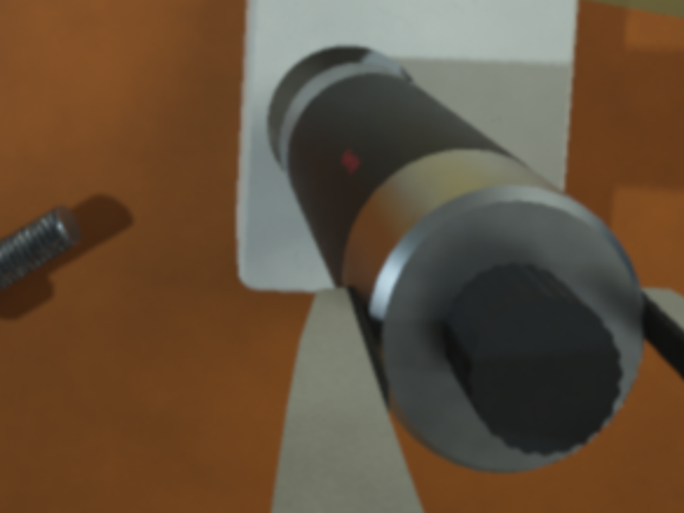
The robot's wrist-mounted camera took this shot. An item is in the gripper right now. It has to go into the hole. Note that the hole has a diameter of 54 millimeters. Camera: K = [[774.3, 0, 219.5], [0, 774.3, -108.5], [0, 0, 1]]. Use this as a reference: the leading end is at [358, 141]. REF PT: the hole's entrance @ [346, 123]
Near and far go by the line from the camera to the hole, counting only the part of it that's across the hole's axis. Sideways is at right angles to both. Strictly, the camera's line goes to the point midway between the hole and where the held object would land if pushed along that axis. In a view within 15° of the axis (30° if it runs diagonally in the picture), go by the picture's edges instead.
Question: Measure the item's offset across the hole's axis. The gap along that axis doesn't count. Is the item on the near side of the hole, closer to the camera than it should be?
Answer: No
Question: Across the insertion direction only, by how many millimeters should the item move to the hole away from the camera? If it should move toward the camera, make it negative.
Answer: -2.3 mm
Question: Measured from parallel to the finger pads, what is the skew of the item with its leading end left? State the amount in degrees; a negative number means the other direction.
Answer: 3.9
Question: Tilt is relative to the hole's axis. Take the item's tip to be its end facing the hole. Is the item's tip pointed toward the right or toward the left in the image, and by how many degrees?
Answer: Toward the left, 5.3°
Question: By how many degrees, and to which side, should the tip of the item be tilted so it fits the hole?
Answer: 5.3° to the right
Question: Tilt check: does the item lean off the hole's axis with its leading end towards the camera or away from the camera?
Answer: away
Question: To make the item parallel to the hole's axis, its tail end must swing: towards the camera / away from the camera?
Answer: away
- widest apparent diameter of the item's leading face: 148 px
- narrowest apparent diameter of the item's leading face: 143 px
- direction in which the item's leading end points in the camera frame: [-0.07, 0.02, 1.00]
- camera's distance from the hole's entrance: 27.6 cm
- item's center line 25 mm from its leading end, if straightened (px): [373, 174]
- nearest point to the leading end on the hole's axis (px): [352, 136]
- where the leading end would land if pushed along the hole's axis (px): [352, 128]
